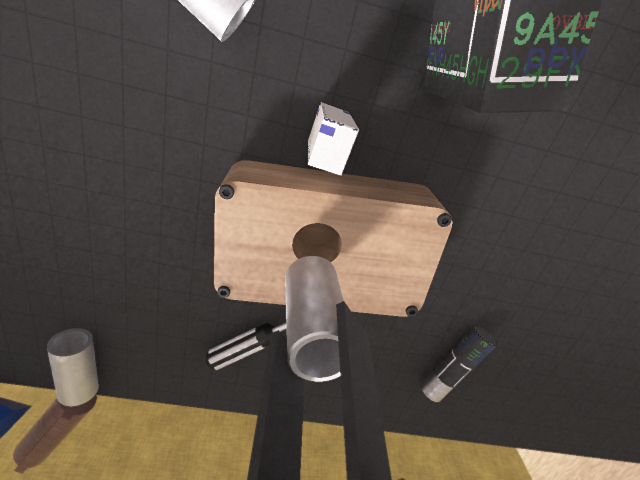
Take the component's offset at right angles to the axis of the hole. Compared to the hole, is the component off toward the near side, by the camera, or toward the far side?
Toward the far side, 8.5 mm.
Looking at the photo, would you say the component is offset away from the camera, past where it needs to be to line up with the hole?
Yes
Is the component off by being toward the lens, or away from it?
Away from the lens, 8.5 mm.
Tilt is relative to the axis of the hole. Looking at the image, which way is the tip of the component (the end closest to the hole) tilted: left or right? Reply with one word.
left
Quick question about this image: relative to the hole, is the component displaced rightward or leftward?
It's displaced leftward.
